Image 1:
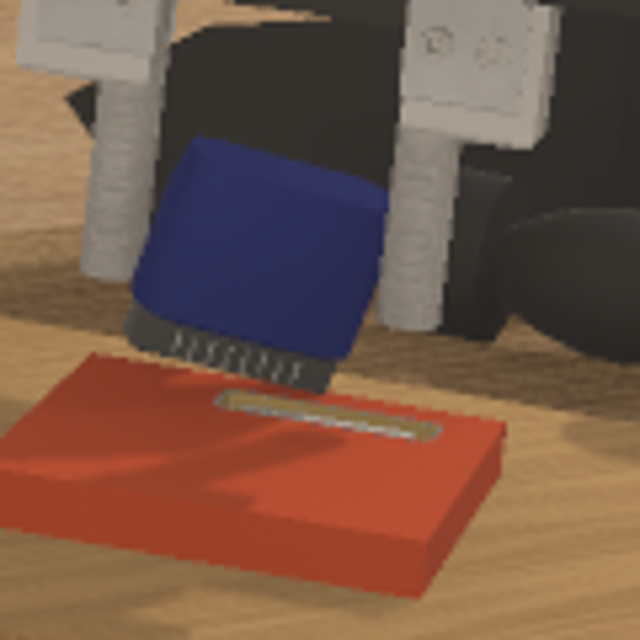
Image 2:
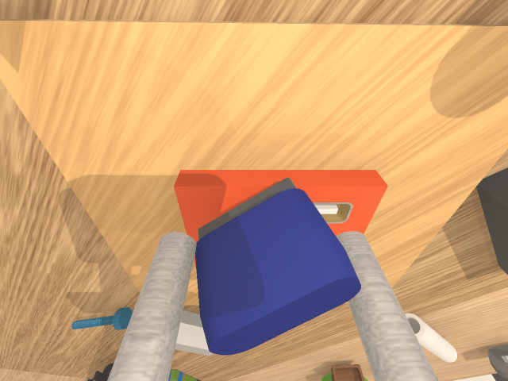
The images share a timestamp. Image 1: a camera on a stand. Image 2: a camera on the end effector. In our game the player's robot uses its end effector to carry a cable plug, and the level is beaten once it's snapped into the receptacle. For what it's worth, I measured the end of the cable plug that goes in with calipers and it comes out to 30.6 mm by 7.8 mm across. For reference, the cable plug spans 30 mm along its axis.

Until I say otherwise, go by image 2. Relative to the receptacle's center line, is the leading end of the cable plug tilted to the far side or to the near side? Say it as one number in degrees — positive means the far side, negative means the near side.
-2
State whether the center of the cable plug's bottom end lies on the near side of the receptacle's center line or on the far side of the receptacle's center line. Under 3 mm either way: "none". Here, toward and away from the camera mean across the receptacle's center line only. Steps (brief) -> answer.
Image 2: leading end at (247, 210), receptacle at (300, 213)
Image 1: leading end at (224, 362), receptacle at (327, 415)
Let g be the gap along the axis, d the offset away from image 2's camera, and s the offset to the right in image 2
s ≈ -15.7 mm
In image 2 it looks -4.0 mm out along the axis: 0.74 g + 0.67 d + 0.1 s = -4.0
In image 1 it looks 5.9 mm out along the axis: 0.96 g - 0.29 d - 0.01 s = 5.9
Solving: g = 3.7 mm, d = -7.7 mm
Answer: near side
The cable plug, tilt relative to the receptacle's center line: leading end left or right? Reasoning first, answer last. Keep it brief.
Leading end at (247, 210)
20 mm back along its center line: (269, 272)
If it were straight, that would be at (247, 275)
The difference has a component of 21.6 px right
At about 4.48 px/mm, that's 21.6 / 4.48 = 4.8 mm
Its back end leans asin(4.8 / 20) = 14° that way, so its leading end points left
Answer: left
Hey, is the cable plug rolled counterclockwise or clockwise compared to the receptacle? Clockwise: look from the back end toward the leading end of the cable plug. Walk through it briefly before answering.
Across its leading end, its midline runs from (203, 236) to (293, 184)
Matched to the receptacle, that would run from (193, 220) to (296, 201)
So it's rolled about 28° counterclockwise
Answer: counterclockwise
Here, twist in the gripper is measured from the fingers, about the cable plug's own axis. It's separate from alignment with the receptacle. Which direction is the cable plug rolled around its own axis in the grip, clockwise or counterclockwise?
counterclockwise
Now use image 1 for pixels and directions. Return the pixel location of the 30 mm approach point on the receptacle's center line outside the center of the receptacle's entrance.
(351, 211)
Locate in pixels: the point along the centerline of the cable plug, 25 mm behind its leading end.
(284, 205)
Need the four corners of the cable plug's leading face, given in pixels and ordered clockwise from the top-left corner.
(119, 326), (315, 375), (328, 397), (130, 349)
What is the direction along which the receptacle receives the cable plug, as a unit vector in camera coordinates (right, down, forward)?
[-0.13, 0.96, 0.24]
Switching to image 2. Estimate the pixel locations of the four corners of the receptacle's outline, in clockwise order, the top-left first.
(251, 204), (351, 203), (344, 221), (251, 222)
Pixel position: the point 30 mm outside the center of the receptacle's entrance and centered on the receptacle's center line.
(325, 314)
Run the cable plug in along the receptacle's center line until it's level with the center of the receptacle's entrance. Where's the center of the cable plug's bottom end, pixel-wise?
(247, 202)
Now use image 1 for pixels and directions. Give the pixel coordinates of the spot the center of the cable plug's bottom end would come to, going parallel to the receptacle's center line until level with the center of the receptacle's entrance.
(221, 387)
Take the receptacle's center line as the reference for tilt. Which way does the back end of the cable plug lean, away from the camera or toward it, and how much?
Toward the camera, 3 degrees.
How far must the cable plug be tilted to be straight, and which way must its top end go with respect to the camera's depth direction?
3 degrees, top end away from the camera
